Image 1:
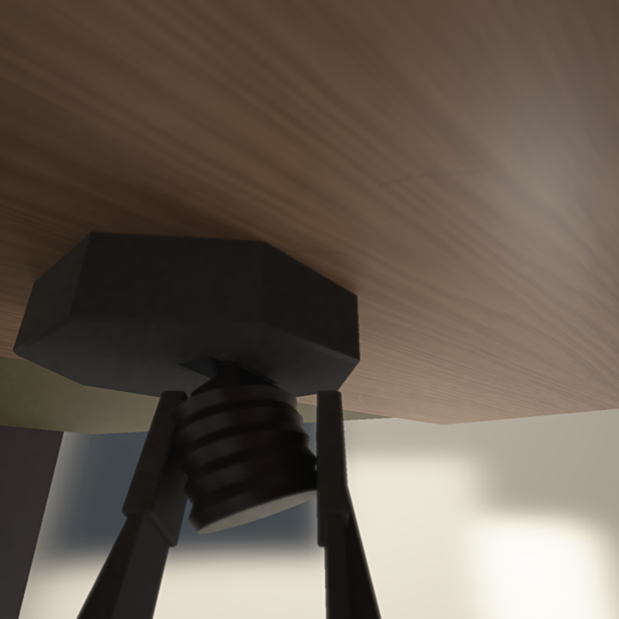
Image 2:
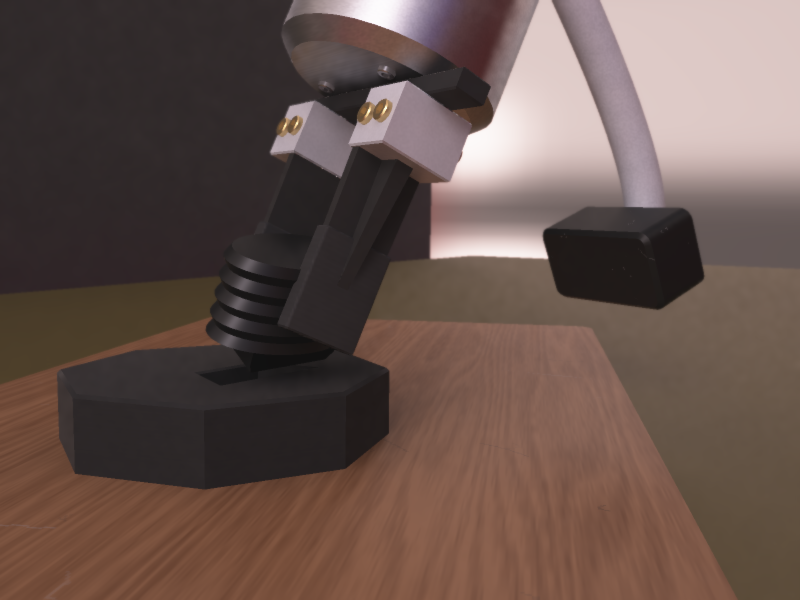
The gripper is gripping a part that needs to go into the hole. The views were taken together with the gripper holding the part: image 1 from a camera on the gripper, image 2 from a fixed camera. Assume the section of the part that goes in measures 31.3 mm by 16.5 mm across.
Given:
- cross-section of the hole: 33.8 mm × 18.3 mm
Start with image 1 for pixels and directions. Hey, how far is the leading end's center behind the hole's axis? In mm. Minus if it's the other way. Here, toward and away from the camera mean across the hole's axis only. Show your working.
Image 1: leading end at x=235, y=387, hole at x=225, y=373
Image 2: leading end at x=272, y=353, hole at x=248, y=371
Let g be the gap along the axis, d the offset away from image 1's camera, and s the offset to the right in image 1
s ≈ 3.0 mm
In image 1 it looks 3.7 mm out along the axis: 0.97 g + 0.23 d = 3.7
In image 2 it looks 6.6 mm across the axis (right is positive): -0.98 d + 0.18 s = 6.6
Solving: g = 5.3 mm, d = -6.2 mm
Answer: -6.2
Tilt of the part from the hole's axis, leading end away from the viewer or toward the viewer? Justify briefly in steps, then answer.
If it were straight, the part would be seen about 79° from end-on
It's seen about 69° from end-on
Its rear end leans 79 - 69 = 10° toward the viewer, so its leading end points away from the viewer
Answer: Away
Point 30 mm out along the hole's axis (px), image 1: x=214, y=487
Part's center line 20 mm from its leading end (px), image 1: x=254, y=461
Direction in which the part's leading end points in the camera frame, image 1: [-0.33, -0.82, 0.46]
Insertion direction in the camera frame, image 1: [0.01, -0.92, 0.39]
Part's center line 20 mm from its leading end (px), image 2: x=290, y=289
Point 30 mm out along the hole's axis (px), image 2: x=248, y=265
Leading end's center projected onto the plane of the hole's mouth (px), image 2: x=272, y=372
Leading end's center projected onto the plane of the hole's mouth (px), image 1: x=236, y=368
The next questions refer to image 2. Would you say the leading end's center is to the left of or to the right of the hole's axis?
Right
